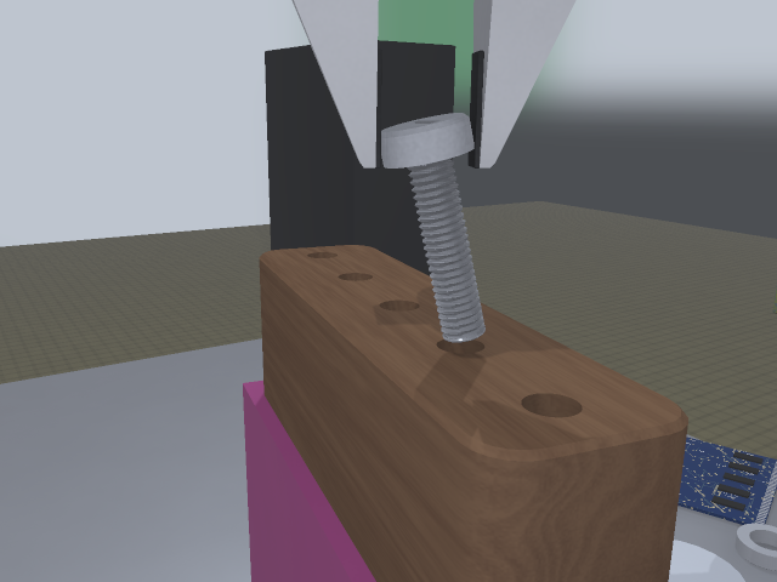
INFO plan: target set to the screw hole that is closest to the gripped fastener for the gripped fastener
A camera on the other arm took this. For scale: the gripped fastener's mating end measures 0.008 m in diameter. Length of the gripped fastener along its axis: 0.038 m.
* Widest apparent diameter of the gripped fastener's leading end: 43 px
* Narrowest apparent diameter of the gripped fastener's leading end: 16 px
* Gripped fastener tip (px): x=464, y=333
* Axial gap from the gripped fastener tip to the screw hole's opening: 4 mm
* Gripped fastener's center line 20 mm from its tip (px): x=442, y=226
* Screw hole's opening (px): x=460, y=345

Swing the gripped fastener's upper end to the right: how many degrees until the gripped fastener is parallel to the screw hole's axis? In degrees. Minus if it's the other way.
+12

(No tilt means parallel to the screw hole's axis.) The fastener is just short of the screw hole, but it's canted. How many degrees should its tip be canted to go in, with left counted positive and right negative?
+12°

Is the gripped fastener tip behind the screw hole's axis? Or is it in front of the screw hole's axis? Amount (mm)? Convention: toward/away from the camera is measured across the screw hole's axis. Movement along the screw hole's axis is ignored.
In front, 4 mm

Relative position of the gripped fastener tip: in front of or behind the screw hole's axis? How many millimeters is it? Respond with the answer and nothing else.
In front, 4 mm

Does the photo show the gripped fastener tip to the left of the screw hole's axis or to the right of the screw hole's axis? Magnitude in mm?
Right, 1 mm
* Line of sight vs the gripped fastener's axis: 68°
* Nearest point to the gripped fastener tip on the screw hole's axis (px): x=461, y=326
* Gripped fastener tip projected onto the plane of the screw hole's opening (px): x=463, y=353
